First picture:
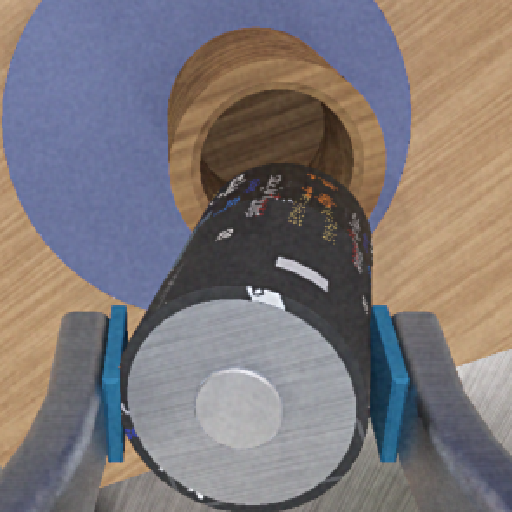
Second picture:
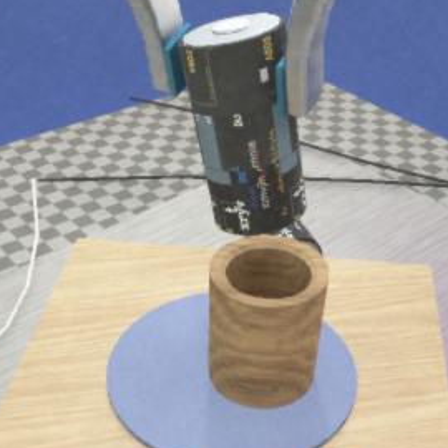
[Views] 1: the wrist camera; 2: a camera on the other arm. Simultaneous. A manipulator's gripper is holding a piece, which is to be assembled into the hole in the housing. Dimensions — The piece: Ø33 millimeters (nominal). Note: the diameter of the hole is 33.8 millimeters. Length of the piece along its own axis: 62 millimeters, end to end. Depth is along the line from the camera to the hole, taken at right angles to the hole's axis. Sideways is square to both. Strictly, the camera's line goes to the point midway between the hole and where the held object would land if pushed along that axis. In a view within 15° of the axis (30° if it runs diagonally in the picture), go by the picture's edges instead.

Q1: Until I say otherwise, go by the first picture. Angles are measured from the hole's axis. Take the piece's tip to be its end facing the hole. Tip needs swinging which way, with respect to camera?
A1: Toward the camera.

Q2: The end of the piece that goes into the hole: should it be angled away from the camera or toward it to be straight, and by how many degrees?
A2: Toward the camera, 5.0°

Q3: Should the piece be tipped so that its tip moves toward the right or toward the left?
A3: Its tip should move toward the left.

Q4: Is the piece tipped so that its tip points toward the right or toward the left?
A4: Its tip points toward the right.

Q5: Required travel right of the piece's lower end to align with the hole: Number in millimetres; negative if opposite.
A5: 4.7

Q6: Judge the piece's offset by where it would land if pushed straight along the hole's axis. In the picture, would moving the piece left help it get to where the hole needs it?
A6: No

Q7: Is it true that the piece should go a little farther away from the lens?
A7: No

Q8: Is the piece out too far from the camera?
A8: Yes

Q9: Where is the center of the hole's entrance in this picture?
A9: (277, 168)

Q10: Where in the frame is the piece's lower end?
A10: (284, 246)

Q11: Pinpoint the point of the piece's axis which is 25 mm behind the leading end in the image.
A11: (270, 297)

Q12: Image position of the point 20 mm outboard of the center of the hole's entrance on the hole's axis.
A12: (290, 195)

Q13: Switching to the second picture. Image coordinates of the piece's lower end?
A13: (260, 213)

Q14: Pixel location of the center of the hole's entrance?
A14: (268, 268)

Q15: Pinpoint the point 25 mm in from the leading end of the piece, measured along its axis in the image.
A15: (249, 145)

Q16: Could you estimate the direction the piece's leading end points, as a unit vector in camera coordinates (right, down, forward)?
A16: [0.19, 0.76, 0.62]

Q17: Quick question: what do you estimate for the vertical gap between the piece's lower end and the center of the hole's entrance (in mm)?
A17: 28.3

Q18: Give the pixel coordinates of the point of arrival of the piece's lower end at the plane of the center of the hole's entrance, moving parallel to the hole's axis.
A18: (256, 277)

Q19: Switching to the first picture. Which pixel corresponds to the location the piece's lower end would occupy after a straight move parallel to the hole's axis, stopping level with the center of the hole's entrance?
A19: (268, 201)
